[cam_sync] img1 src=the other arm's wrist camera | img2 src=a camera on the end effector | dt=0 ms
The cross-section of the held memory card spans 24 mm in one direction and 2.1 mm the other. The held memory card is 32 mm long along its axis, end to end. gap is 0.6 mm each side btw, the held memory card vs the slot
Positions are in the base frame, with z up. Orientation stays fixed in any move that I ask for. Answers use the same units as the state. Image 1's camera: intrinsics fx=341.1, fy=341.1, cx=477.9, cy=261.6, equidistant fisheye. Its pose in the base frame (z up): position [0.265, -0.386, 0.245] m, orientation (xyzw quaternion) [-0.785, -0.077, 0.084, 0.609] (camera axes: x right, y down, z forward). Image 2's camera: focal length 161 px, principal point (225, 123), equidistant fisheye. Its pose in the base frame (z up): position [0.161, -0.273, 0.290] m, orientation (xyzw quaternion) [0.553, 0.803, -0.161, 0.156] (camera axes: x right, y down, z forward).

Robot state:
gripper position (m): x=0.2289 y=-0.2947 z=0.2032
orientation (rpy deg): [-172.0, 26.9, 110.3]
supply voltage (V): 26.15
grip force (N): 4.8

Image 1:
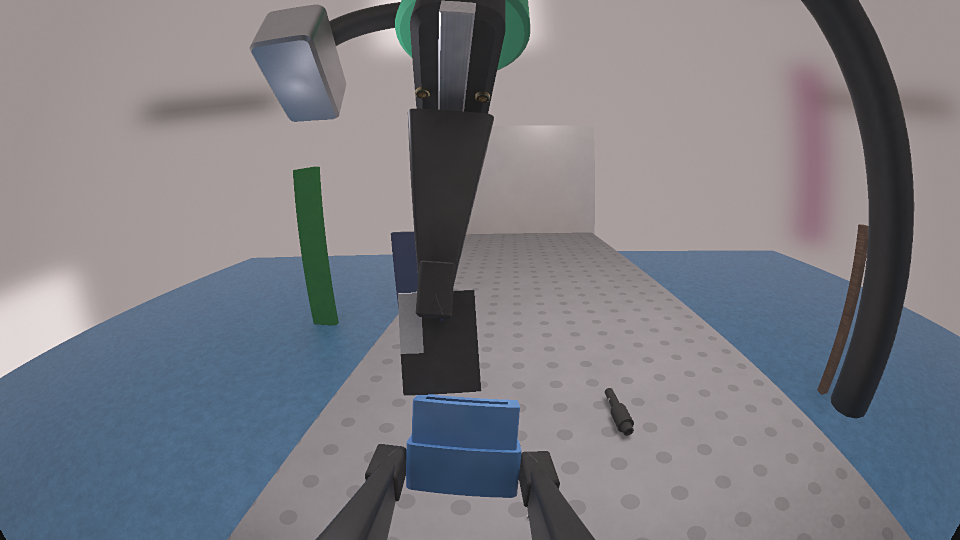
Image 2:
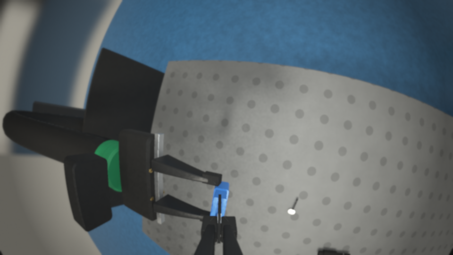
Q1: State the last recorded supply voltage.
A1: 26.15 V
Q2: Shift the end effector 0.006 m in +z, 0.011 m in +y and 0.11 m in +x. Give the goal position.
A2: x=0.3389 y=-0.2837 z=0.2092
